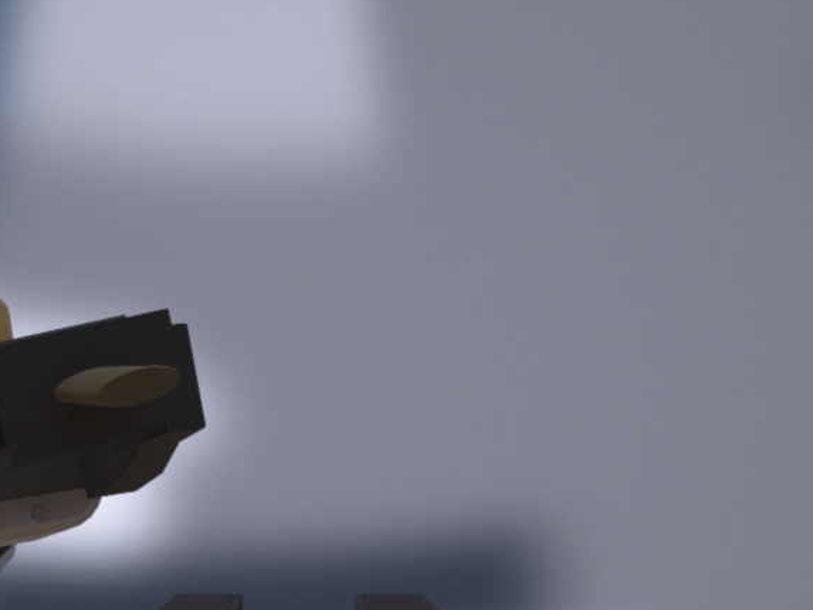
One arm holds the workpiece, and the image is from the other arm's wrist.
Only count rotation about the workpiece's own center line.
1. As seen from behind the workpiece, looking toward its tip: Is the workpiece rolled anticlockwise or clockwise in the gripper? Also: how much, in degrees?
9 degrees clockwise
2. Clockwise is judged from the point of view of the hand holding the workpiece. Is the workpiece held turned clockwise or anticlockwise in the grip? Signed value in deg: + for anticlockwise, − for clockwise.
-9
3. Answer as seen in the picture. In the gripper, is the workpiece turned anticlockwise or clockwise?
anticlockwise
